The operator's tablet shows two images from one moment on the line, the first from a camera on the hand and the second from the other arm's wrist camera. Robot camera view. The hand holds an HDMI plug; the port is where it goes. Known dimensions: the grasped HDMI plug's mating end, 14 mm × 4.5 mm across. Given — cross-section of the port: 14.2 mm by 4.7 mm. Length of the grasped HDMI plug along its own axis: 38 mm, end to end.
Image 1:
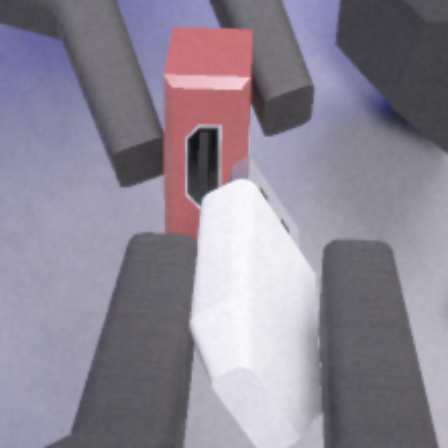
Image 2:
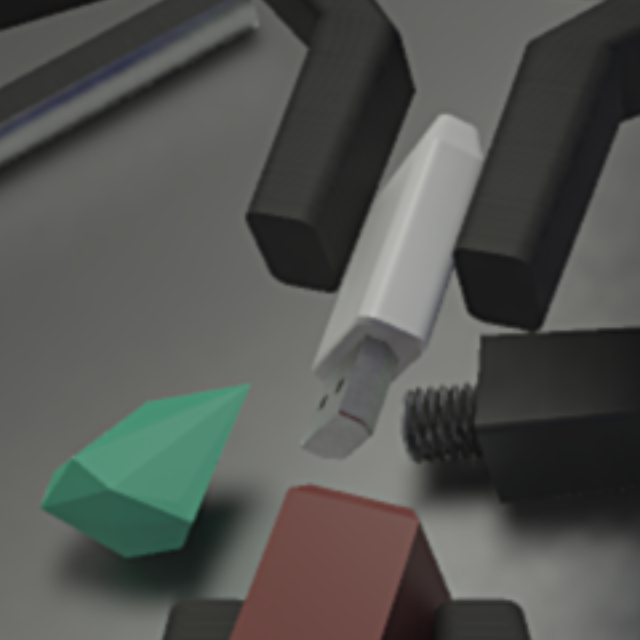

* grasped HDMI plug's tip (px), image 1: (260, 198)
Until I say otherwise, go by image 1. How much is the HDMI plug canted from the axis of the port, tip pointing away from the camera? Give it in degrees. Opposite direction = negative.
1
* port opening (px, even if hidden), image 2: (392, 555)
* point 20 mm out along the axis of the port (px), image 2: (451, 377)
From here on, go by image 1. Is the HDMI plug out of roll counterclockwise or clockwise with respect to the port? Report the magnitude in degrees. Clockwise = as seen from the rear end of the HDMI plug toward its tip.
31° counterclockwise
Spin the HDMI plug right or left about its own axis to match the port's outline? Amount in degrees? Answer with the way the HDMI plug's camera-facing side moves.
31° right
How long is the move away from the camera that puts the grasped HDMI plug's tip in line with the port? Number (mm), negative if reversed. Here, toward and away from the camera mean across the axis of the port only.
2.3
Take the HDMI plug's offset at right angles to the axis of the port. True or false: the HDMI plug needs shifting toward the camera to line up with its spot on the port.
False
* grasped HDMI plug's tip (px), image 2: (337, 440)
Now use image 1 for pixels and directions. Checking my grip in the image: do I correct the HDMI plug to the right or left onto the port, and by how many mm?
Left, 8.7 mm
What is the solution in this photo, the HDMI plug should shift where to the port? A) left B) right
A
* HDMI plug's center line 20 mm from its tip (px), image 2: (396, 275)
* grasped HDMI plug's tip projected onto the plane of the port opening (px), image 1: (261, 158)
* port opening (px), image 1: (203, 167)
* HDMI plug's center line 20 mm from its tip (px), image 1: (258, 296)
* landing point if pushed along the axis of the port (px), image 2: (305, 526)
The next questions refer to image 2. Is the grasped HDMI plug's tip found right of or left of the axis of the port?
left
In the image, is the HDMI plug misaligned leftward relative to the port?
Yes
